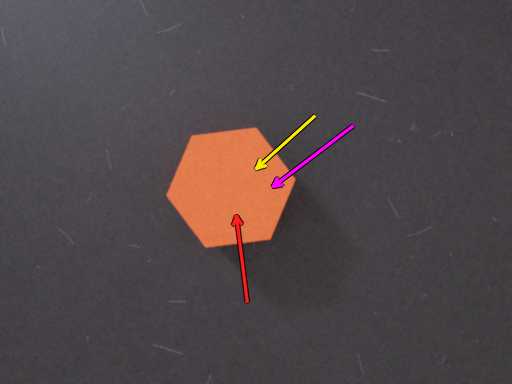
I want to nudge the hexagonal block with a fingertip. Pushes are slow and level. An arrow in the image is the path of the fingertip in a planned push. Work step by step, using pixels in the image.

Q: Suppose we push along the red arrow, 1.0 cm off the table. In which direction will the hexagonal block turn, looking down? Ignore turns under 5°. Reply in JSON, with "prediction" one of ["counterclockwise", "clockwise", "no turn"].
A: Center of mass: (232, 188)
Path: (247, 301) to (236, 216)
The line of the push goes through the center of mass.
That leaves almost no lever to turn it.
Answer: {"prediction": "no turn"}
